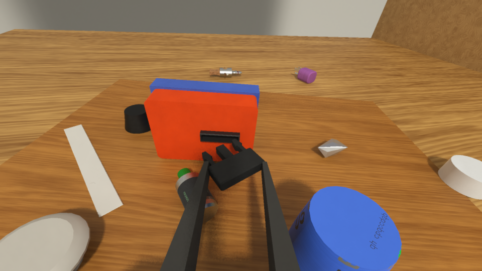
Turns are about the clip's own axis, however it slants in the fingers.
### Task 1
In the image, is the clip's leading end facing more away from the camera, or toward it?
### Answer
Away
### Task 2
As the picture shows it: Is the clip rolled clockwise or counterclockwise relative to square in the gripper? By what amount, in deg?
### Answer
0°
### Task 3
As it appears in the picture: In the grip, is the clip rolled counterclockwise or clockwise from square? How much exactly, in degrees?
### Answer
0°
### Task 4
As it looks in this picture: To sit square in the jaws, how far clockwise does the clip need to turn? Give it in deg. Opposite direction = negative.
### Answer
0
